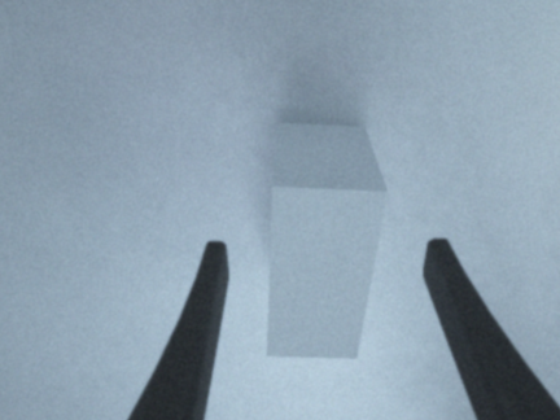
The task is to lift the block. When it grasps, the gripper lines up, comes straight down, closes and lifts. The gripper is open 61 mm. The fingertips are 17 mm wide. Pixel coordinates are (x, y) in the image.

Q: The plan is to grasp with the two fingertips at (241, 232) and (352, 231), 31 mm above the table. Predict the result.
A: A finger hits the block on the way in.
